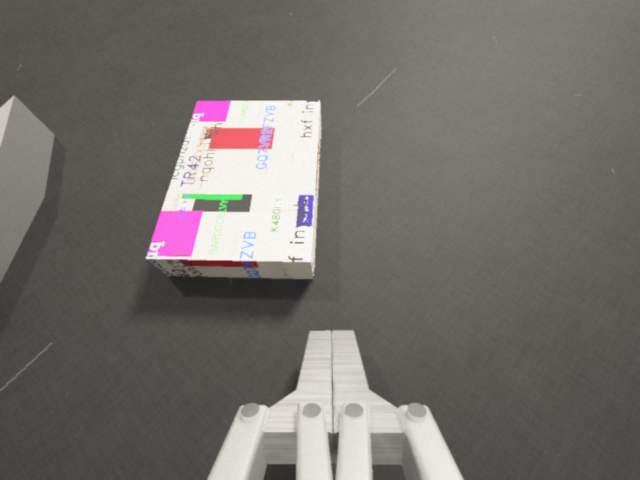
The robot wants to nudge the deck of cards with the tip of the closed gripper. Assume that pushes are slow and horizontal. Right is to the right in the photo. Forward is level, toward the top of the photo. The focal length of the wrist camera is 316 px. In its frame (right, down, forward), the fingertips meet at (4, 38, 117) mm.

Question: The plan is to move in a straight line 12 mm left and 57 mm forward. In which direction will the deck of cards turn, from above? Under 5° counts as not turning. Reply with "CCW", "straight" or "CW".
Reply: CCW

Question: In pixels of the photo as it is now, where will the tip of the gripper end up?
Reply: (303, 214)

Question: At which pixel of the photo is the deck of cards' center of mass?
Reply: (249, 181)

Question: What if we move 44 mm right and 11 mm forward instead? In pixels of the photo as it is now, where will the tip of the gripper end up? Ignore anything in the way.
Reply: (446, 311)
